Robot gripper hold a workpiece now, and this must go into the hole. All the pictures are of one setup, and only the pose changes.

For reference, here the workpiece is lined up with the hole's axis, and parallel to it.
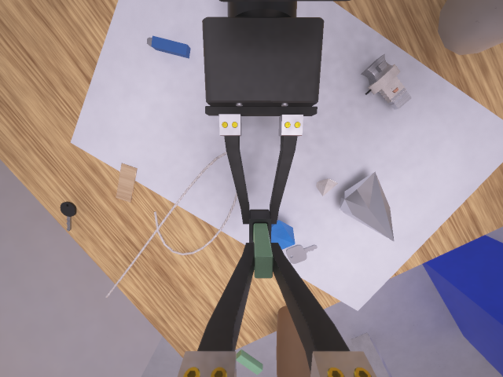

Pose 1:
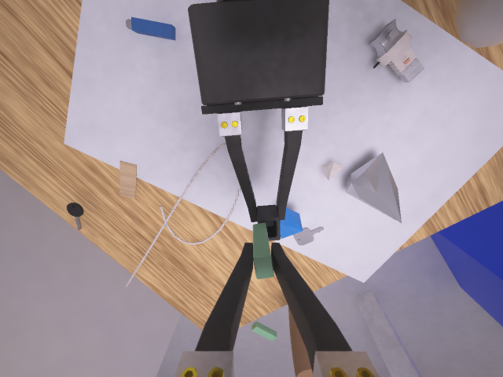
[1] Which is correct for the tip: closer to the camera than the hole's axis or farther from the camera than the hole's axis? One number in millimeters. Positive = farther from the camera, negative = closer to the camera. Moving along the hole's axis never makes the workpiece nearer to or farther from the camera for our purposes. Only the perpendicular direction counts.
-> 0.1
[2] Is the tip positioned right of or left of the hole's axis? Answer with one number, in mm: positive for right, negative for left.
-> -7.9
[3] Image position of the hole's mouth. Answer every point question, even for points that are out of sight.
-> (269, 229)
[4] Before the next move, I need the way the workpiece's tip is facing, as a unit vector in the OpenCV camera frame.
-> [0.00, -0.24, 0.97]

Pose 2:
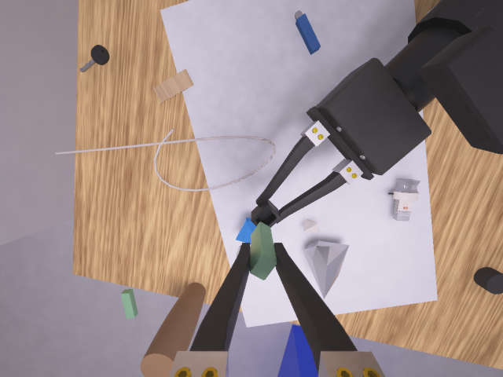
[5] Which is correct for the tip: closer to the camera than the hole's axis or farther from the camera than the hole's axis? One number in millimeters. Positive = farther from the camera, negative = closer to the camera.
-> 1.4
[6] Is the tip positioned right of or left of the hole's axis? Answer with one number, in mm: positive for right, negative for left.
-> -6.3
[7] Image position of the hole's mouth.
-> (266, 219)
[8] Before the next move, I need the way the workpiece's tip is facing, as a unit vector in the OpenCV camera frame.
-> [0.01, -0.24, 0.97]

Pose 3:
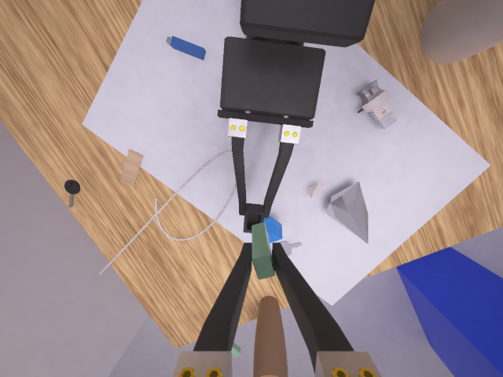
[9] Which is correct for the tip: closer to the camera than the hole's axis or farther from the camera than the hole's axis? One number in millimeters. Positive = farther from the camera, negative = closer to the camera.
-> -3.4
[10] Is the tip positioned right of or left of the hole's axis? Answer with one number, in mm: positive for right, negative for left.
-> 5.3
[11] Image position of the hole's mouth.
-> (253, 222)
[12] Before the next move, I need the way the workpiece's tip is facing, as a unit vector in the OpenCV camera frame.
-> [0.00, -0.24, 0.97]

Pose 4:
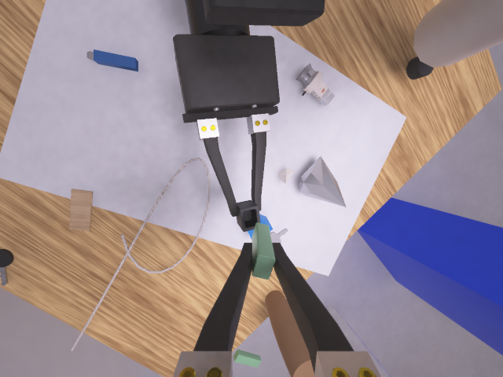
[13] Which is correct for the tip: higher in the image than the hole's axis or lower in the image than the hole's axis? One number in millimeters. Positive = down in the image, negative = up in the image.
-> 3.6
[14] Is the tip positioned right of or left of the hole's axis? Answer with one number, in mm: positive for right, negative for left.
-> 0.7
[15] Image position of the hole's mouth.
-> (250, 218)
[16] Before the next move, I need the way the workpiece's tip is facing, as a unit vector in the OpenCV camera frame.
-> [0.00, -0.24, 0.97]

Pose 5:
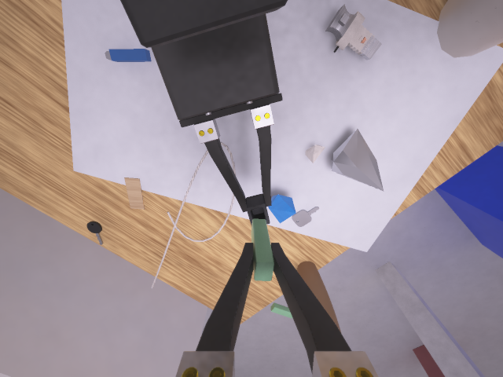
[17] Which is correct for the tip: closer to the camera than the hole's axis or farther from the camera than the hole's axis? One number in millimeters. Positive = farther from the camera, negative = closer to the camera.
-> -6.3
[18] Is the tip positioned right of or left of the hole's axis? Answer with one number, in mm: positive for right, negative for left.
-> -1.4
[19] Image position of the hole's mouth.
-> (258, 216)
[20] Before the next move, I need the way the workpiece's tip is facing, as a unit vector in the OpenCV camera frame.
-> [-0.04, -0.40, 0.92]

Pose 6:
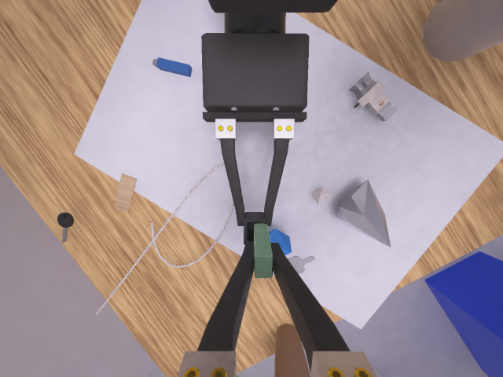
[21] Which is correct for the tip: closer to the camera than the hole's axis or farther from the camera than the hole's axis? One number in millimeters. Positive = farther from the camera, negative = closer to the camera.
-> 0.0
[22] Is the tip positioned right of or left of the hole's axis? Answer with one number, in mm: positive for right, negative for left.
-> 5.2
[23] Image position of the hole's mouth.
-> (254, 232)
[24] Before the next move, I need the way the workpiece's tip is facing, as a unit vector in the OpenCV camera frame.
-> [0.01, -0.23, 0.97]

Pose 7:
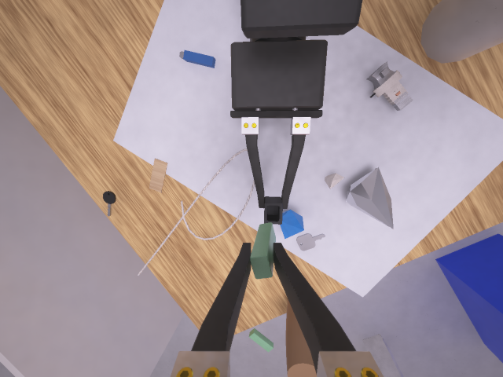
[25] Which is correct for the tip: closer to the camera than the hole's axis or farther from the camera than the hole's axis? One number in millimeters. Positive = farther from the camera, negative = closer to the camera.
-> 0.6
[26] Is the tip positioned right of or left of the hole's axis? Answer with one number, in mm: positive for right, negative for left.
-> -6.4
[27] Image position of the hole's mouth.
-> (273, 213)
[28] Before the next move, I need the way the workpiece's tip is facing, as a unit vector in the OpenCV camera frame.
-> [0.16, -0.25, 0.96]
